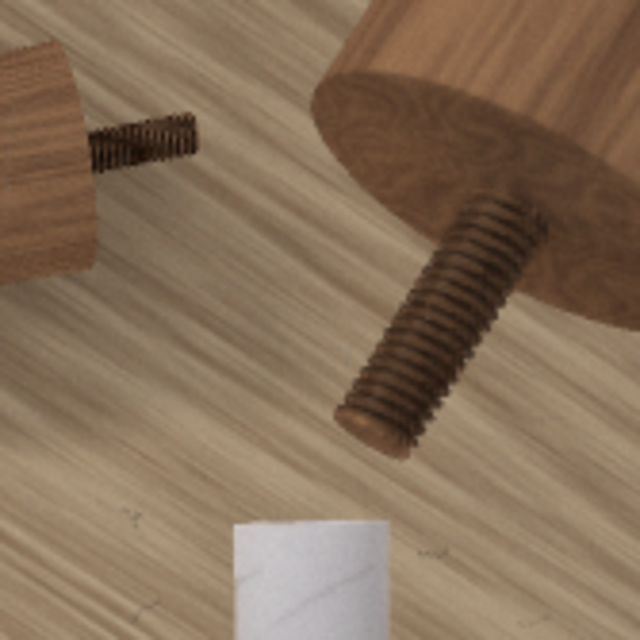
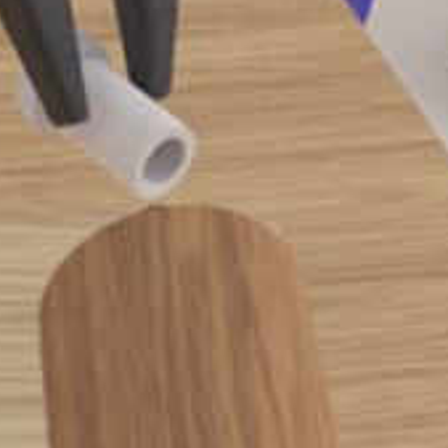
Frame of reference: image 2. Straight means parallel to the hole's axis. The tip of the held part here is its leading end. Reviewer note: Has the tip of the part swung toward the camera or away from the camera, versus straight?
The tip has swung 25° away from the camera.
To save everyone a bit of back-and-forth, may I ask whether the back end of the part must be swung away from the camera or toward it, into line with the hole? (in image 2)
Away
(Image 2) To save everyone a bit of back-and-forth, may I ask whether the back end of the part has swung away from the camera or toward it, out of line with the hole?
Toward
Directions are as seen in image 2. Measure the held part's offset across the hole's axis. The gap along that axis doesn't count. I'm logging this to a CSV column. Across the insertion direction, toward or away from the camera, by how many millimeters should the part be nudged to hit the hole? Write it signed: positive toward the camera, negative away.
-1
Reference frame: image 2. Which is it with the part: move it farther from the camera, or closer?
Move it farther from the camera, 1 mm.
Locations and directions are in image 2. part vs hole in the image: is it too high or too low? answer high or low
low
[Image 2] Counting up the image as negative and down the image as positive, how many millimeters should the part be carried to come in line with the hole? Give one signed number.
-6 mm
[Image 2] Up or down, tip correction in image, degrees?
Down 23°
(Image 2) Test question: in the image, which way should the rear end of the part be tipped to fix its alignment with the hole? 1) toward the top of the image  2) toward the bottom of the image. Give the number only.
1
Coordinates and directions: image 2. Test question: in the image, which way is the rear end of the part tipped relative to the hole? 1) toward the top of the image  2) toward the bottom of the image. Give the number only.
2
